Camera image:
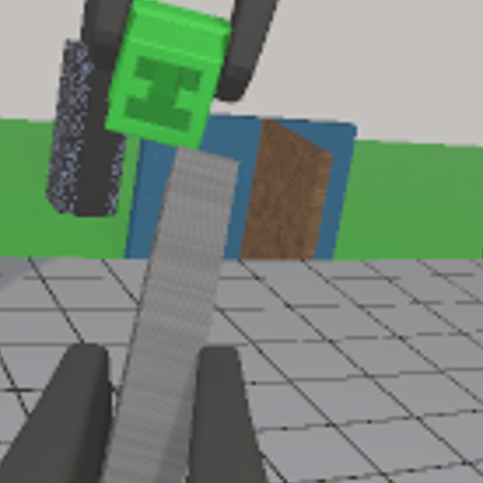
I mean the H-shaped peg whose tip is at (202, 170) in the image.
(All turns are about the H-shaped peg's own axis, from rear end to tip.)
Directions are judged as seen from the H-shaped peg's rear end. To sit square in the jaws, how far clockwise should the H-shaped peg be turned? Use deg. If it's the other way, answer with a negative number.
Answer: -15

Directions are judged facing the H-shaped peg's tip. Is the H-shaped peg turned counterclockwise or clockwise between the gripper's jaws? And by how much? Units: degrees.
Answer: 15 deg counterclockwise

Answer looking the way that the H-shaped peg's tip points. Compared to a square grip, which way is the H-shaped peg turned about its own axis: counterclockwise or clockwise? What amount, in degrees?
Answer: 15 deg clockwise

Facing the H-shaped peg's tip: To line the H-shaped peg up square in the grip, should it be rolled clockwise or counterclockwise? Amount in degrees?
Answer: 15 deg clockwise
